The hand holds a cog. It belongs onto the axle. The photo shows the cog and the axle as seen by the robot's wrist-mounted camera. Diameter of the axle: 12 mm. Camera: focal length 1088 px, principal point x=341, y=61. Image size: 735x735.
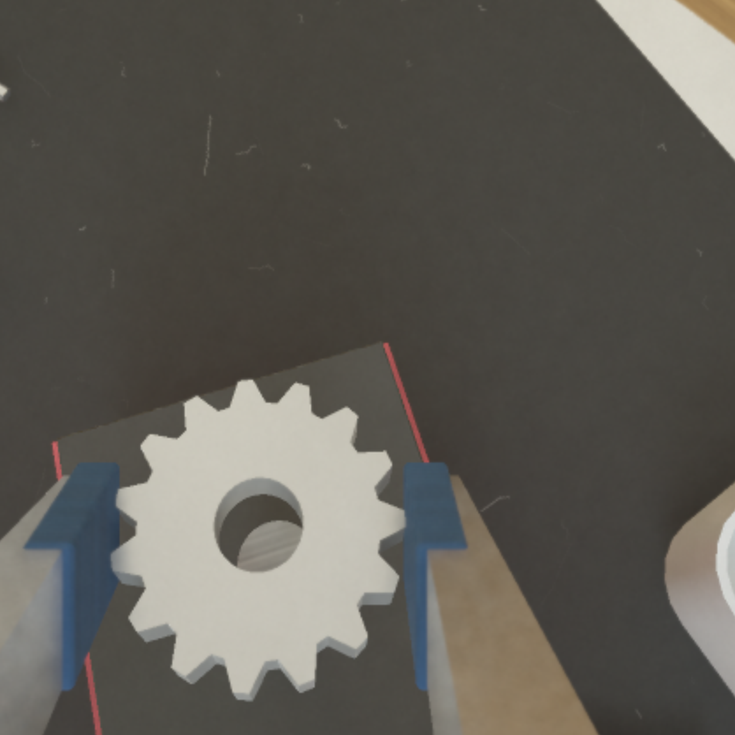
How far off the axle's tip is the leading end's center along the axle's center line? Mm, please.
Hard to tell from nearly end-on: about 1 to 20 mm. A look from the side would help.
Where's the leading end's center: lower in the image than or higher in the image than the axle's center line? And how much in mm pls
1.5 mm higher
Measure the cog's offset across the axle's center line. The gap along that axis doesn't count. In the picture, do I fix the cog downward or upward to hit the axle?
Fix it downward in the picture.
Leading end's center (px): x=261, y=538
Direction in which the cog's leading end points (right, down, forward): [-0.02, 0.58, 0.81]
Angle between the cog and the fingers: 35°
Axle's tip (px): x=277, y=563
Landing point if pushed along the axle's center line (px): x=265, y=552
